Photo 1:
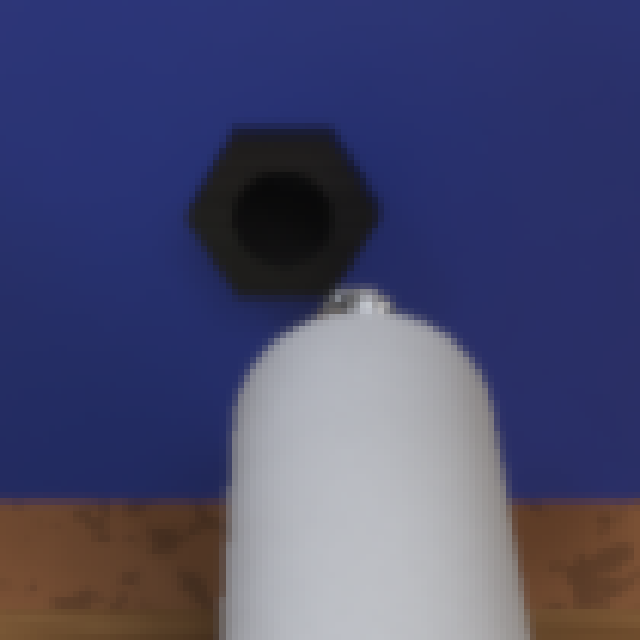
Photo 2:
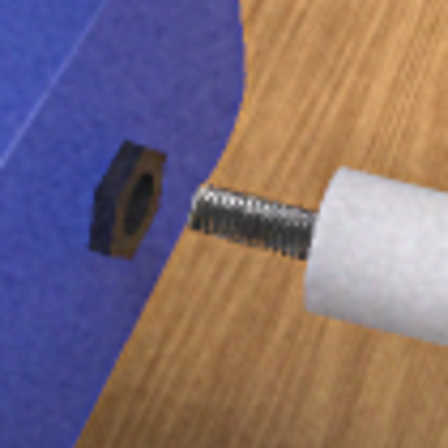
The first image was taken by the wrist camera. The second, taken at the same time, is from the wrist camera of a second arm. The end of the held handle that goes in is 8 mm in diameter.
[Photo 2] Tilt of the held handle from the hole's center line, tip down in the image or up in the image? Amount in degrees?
down, 3 degrees
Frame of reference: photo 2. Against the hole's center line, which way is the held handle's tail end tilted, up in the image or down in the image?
up
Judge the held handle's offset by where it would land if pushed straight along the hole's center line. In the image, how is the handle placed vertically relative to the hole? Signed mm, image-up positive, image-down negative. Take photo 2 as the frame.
+2.0 mm
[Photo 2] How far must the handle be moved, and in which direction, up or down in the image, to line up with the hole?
2.0 mm down
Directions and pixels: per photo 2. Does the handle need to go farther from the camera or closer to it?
Closer to the camera, by 10.9 mm.
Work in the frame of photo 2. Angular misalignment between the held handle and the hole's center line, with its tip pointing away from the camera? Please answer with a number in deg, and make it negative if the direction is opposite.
-1
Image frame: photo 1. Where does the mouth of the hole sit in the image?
(282, 219)
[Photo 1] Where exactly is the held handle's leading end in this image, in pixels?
(357, 325)
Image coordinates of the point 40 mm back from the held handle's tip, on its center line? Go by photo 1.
(370, 561)
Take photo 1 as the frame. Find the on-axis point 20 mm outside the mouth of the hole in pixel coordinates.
(265, 309)
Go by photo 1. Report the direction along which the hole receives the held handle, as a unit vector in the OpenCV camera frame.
[0.00, -0.32, 0.95]
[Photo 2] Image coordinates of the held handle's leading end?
(196, 206)
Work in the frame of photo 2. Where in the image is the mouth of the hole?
(139, 203)
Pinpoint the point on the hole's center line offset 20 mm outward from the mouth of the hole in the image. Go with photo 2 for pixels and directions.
(269, 244)
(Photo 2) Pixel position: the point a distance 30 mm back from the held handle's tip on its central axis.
(389, 254)
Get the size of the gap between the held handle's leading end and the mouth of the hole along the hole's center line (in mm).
4.9 mm
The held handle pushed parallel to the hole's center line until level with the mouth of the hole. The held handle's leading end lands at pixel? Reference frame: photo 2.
(166, 197)
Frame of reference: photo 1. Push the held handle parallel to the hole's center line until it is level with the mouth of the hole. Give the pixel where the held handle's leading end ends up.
(359, 303)
